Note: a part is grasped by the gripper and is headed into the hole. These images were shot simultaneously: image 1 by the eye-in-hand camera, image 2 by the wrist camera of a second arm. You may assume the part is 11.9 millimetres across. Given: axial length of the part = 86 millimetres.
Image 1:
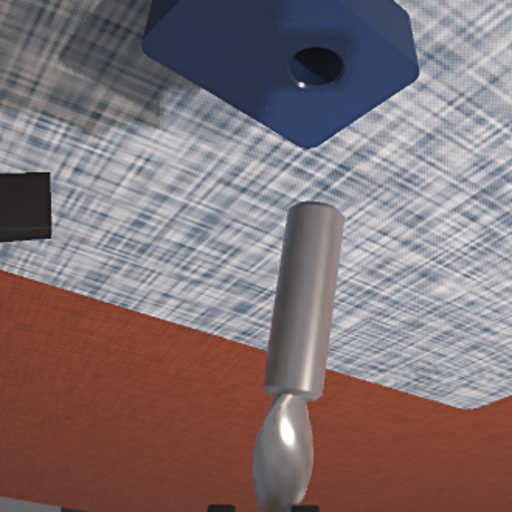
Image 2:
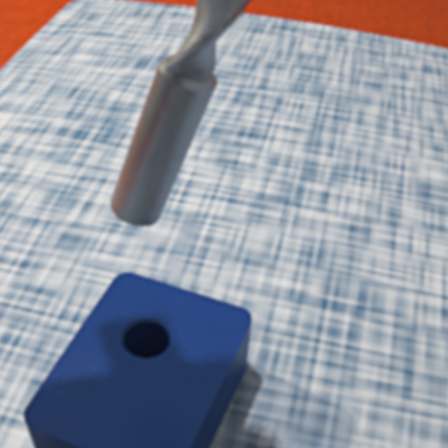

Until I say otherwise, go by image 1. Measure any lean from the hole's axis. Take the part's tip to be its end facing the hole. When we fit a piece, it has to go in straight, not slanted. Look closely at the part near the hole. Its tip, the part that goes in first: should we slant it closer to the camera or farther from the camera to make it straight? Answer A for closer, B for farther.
B
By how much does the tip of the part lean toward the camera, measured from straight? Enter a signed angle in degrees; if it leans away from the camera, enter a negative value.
17°
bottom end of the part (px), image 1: (317, 209)
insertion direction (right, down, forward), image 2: [-0.01, 0.68, 0.73]
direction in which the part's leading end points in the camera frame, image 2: [-0.32, 0.62, 0.71]
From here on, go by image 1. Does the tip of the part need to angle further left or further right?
Further left
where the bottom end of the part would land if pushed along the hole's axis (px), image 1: (313, 64)
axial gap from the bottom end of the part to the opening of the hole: 45.8 mm
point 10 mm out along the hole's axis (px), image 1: (316, 95)
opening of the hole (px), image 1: (315, 68)
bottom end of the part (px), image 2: (134, 211)
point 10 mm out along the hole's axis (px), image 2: (145, 313)
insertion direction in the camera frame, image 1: [0.00, -0.90, 0.44]
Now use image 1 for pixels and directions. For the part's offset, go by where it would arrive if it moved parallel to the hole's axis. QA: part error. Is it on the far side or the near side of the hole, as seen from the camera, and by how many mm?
Near side, 1.4 mm
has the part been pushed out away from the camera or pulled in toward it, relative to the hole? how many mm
pulled in toward the camera, 1.4 mm
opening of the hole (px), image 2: (147, 337)
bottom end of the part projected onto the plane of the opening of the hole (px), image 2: (143, 340)
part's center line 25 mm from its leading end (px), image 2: (168, 124)
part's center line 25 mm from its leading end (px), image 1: (300, 327)
